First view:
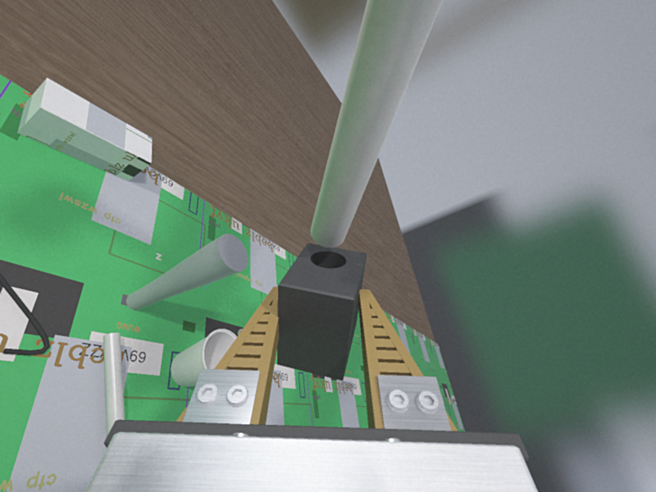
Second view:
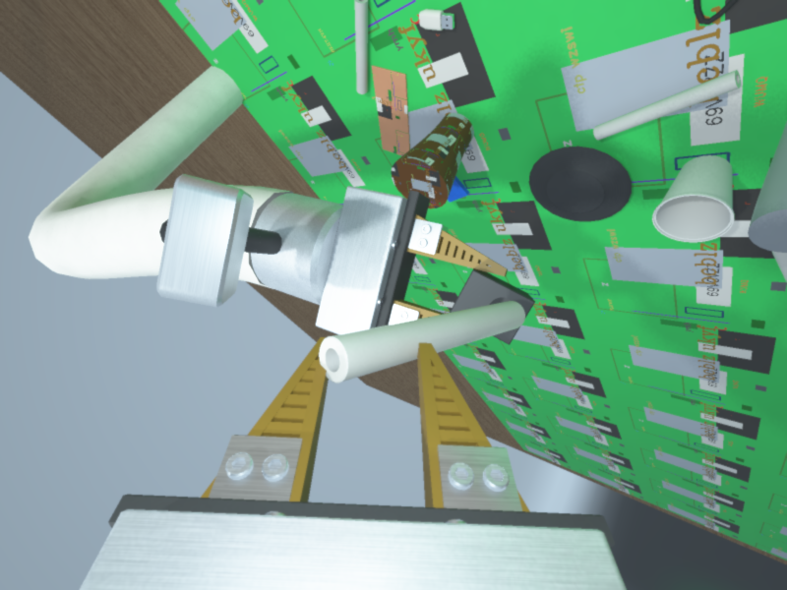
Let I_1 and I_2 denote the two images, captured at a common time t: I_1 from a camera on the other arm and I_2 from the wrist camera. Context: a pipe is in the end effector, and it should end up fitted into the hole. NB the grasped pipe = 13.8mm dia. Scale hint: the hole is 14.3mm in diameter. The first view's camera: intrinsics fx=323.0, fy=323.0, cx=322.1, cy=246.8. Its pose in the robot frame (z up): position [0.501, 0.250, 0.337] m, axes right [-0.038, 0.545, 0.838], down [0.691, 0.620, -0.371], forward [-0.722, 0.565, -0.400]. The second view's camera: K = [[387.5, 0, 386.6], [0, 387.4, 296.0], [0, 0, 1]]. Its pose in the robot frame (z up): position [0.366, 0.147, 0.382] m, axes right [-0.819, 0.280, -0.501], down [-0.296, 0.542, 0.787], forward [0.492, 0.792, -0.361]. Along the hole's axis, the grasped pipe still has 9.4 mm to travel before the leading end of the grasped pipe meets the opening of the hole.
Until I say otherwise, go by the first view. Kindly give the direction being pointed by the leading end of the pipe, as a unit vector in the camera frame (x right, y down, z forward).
[-0.18, 0.54, 0.82]
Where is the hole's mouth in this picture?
(328, 259)
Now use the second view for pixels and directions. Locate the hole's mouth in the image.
(501, 311)
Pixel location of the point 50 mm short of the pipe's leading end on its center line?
(450, 330)
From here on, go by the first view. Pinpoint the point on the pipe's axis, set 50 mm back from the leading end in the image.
(363, 123)
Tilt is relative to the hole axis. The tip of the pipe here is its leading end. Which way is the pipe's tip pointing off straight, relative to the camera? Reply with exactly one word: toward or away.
away
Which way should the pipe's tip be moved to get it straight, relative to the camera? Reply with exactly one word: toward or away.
toward
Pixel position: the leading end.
(327, 233)
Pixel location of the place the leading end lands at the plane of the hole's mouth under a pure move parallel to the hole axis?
(326, 254)
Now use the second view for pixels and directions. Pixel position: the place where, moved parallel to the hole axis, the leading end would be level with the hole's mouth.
(510, 311)
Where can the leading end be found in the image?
(511, 314)
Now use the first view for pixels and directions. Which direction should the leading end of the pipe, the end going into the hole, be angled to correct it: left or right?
right
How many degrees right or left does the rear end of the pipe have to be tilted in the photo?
8° left.
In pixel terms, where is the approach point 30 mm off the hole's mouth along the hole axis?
(335, 184)
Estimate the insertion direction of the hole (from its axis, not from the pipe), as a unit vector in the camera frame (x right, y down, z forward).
[-0.07, 0.90, 0.44]
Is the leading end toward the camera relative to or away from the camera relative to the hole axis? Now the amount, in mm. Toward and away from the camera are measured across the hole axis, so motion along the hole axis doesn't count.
Away, 4 mm
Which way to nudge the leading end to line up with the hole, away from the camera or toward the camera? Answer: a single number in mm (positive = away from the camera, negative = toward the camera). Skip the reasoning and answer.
-4
